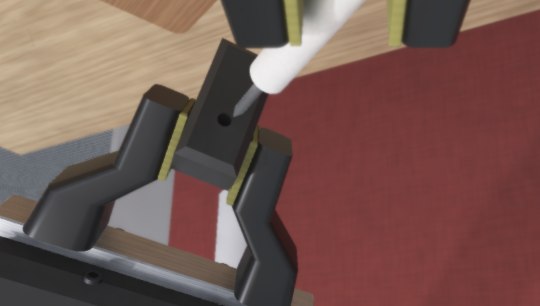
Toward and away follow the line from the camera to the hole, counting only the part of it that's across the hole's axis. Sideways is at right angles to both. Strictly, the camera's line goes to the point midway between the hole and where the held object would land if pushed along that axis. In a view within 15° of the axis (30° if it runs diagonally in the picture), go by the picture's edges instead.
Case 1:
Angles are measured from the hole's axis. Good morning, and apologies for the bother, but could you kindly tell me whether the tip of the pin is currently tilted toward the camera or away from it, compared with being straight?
Toward
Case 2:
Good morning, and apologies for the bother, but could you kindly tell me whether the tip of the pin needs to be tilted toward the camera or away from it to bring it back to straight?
Away
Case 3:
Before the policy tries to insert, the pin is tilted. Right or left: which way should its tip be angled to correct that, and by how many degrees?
Right, 8 degrees
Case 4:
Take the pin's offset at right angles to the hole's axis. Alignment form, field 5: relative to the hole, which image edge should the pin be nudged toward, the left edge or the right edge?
Left edge
